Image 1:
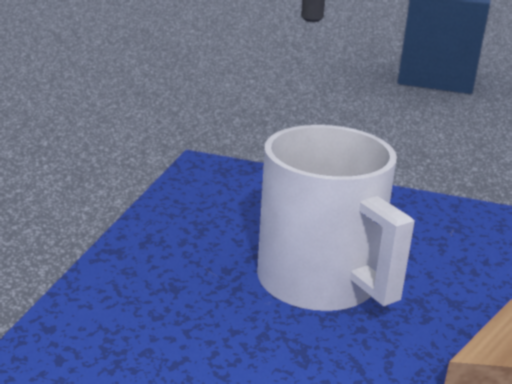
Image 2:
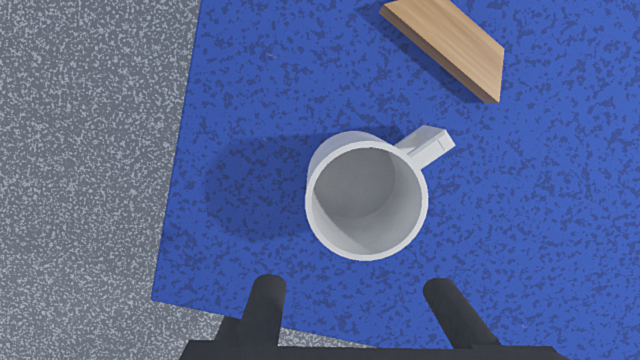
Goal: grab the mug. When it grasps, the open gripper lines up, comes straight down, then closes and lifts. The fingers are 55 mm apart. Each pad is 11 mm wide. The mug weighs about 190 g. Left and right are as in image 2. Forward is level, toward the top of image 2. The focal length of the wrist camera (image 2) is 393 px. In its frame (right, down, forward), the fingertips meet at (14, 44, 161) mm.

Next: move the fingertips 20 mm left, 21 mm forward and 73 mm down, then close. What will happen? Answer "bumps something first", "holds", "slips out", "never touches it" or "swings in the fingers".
never touches it

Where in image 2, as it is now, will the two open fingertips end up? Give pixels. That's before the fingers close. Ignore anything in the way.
(259, 195) and (354, 197)

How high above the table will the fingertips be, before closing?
86 mm
